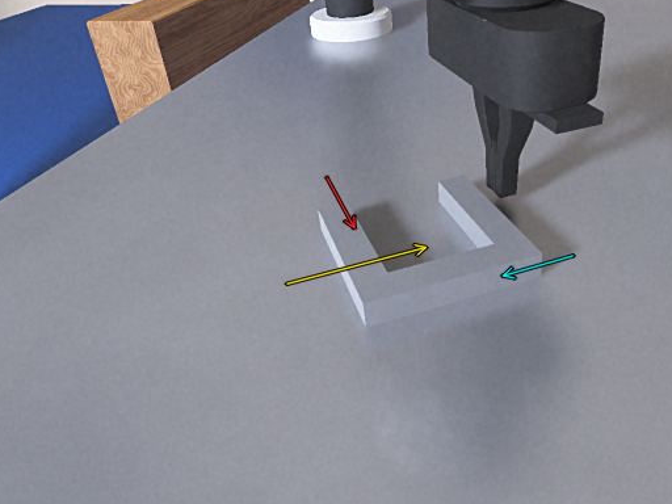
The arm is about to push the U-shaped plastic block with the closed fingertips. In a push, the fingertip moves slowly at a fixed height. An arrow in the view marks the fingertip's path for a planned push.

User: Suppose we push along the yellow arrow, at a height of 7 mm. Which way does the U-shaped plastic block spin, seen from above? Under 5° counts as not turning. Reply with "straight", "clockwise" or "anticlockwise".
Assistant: straight
